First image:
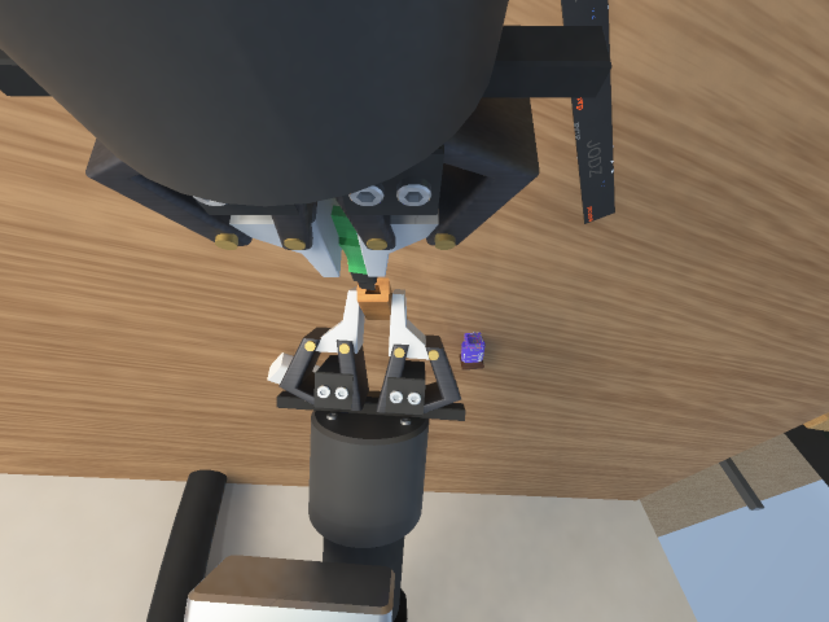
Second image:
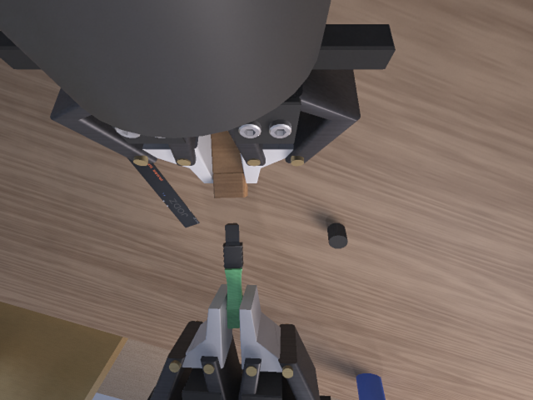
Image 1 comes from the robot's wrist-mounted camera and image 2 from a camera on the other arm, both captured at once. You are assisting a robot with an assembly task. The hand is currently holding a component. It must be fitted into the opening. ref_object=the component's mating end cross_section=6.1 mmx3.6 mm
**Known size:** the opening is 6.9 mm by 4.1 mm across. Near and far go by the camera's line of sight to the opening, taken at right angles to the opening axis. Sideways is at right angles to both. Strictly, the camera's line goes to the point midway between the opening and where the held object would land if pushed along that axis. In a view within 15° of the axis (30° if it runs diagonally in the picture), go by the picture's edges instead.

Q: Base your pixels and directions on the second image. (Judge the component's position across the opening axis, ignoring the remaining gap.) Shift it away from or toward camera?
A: Away
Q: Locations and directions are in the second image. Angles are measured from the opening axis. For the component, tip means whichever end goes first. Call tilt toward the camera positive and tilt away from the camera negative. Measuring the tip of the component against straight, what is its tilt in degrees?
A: +2.5°
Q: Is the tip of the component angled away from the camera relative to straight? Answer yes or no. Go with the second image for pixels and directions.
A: no
